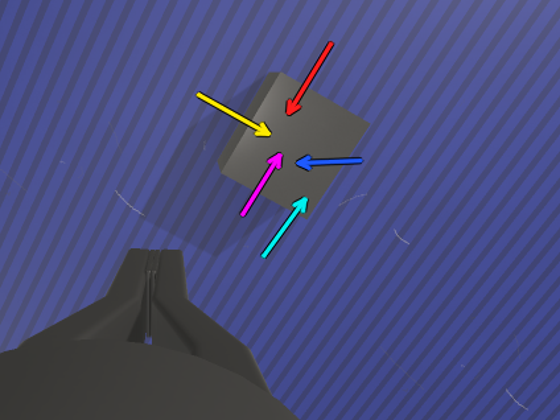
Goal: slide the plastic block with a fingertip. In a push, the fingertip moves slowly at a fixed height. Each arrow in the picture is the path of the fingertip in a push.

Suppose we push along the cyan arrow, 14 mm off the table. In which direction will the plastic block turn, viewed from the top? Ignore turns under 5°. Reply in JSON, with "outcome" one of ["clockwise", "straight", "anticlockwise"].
{"outcome": "anticlockwise"}
